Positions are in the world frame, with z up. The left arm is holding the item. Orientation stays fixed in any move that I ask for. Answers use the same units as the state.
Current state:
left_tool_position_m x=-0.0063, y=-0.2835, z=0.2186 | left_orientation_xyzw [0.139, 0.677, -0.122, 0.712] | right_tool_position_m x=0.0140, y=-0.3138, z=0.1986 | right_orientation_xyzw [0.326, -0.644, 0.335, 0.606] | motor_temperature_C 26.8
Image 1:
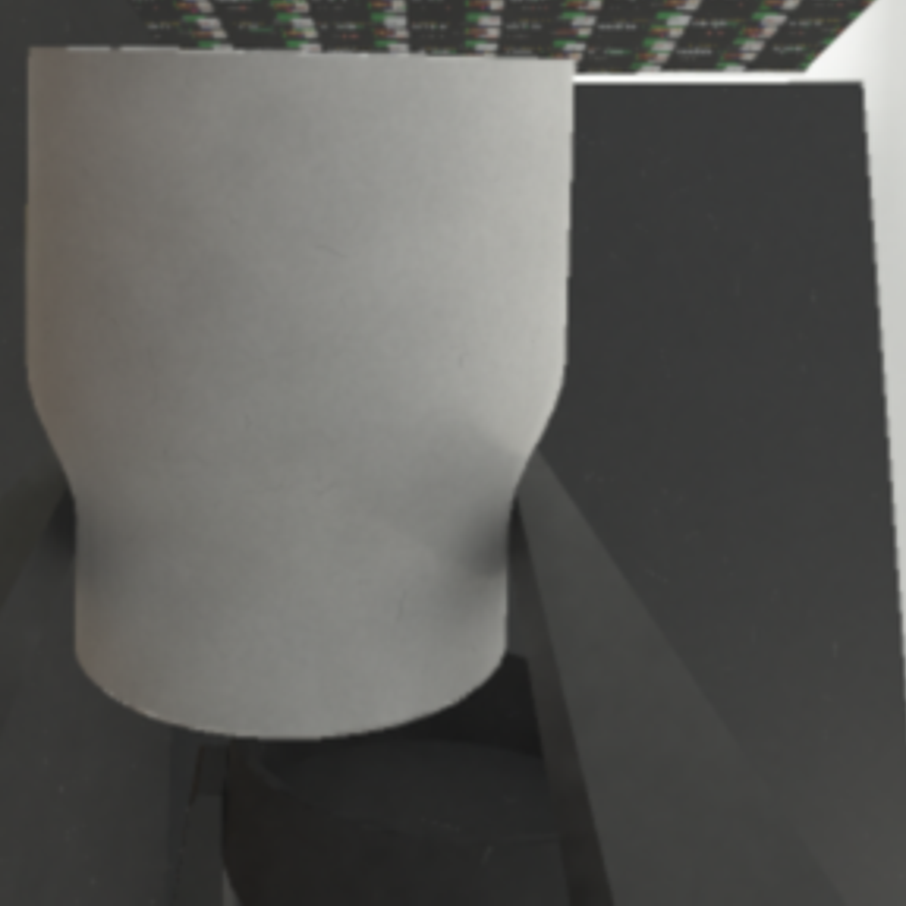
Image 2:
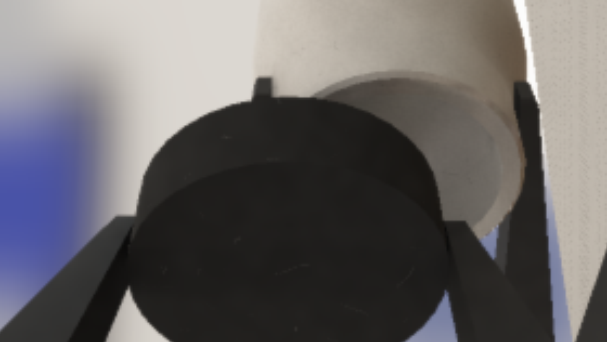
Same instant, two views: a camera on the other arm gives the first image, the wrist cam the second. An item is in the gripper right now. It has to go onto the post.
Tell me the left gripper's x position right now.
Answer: -0.0063
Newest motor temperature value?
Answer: 26.8 C
